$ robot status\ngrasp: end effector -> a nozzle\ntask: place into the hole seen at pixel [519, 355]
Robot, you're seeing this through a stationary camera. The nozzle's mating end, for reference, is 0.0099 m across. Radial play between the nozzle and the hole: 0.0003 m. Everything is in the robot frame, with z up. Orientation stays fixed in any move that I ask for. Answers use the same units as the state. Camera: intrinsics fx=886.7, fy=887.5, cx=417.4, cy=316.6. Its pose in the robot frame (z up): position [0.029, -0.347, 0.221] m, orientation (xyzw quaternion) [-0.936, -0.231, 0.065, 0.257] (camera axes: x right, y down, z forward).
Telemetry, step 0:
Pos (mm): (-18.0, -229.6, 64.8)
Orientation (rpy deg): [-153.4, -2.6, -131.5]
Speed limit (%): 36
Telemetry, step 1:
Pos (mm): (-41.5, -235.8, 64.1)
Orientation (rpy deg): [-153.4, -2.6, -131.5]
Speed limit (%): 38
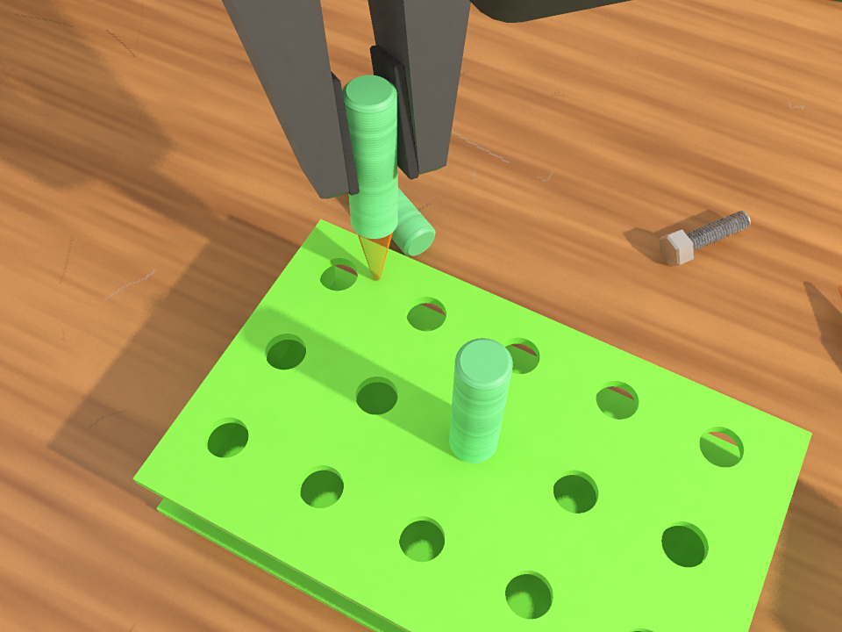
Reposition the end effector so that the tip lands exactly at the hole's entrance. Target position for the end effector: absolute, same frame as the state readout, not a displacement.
(1.4, -239.3, 63.9)
